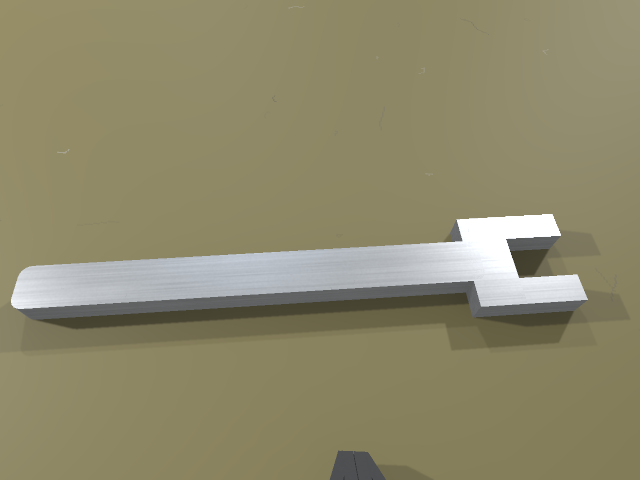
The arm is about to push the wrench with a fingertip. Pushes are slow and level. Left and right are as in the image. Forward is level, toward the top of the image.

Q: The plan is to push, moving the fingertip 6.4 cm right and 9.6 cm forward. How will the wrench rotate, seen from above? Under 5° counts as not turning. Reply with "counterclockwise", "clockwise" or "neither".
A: counterclockwise
